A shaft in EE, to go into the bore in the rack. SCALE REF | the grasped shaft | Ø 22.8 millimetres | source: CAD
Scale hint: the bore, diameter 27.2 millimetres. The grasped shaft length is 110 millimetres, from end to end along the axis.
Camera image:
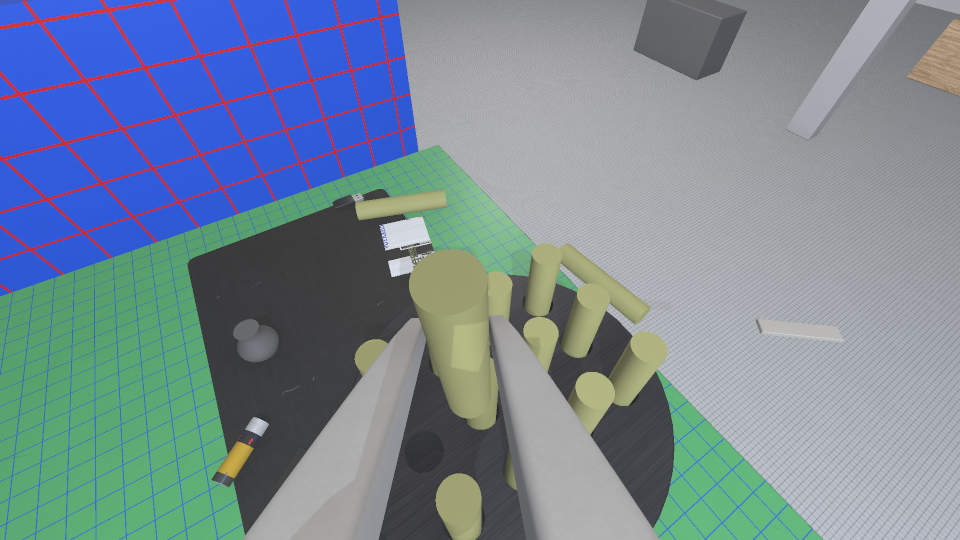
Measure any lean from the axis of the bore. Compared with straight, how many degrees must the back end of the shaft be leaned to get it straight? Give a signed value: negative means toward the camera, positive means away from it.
+4.3°

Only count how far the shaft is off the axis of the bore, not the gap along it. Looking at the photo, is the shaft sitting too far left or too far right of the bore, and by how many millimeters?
Too far right, 33 mm

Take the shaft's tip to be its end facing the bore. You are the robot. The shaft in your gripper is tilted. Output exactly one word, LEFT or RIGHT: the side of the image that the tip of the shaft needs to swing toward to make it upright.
LEFT

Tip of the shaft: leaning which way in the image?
Right

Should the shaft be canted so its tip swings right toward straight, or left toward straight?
Left
